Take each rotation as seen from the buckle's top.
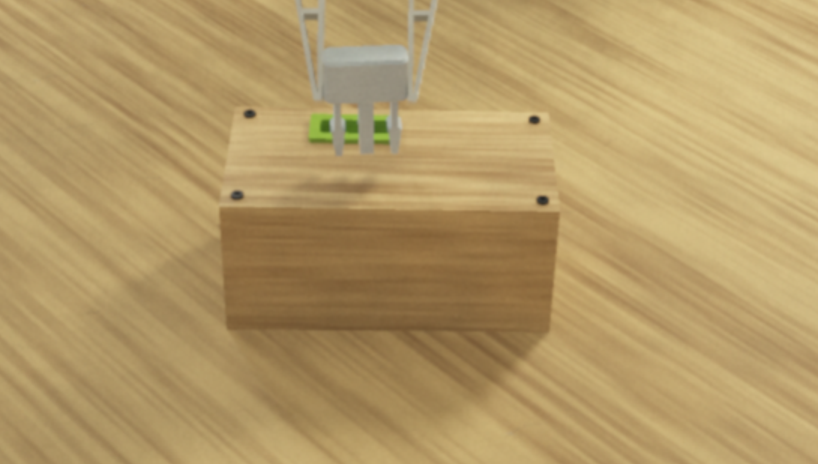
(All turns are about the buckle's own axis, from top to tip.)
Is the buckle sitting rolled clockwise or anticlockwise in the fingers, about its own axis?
anticlockwise
